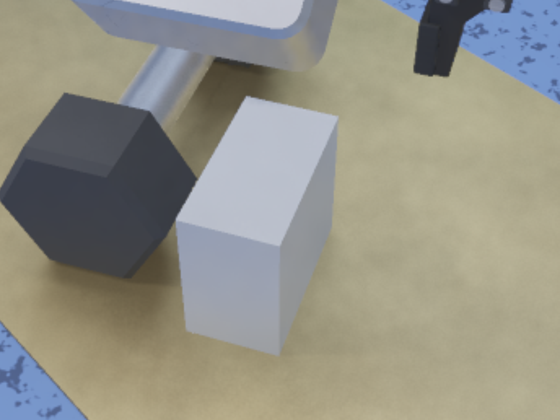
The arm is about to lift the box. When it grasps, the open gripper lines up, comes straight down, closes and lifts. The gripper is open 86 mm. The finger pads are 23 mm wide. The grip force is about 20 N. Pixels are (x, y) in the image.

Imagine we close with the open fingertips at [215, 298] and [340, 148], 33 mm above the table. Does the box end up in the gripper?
Yes
